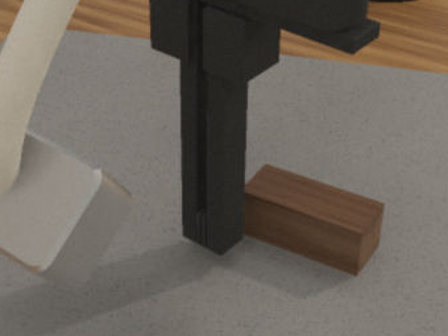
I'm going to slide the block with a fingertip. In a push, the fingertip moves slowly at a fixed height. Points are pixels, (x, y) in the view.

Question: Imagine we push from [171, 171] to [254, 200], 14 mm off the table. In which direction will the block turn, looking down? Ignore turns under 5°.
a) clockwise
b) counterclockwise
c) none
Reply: c
